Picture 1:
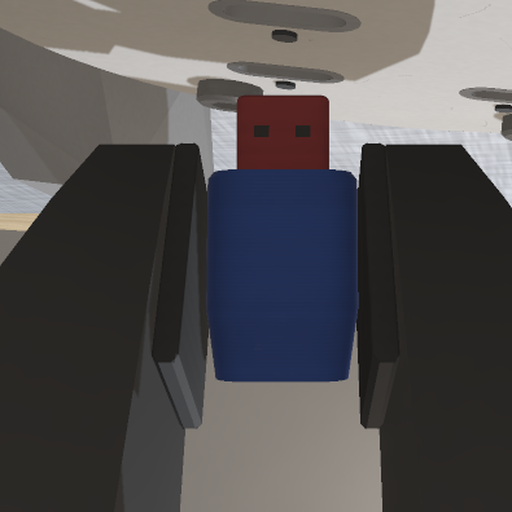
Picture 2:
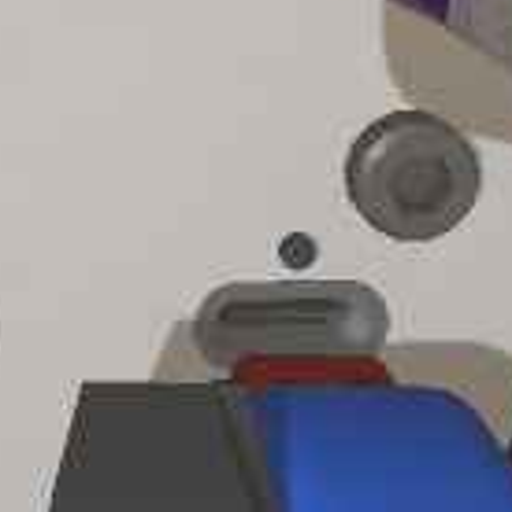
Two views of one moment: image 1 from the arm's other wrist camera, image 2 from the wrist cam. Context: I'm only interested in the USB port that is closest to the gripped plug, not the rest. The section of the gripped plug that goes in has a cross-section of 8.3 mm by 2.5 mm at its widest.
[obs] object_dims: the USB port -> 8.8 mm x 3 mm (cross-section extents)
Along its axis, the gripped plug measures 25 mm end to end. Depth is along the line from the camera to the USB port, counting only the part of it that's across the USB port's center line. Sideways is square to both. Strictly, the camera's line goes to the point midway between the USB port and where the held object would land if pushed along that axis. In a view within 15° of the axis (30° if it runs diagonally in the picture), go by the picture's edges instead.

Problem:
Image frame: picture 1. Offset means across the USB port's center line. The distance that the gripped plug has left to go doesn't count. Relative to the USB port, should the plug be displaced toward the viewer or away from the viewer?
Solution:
Away from the viewer
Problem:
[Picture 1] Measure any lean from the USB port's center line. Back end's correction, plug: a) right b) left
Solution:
b
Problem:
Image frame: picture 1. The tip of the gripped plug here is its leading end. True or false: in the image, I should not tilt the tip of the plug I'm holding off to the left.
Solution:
True
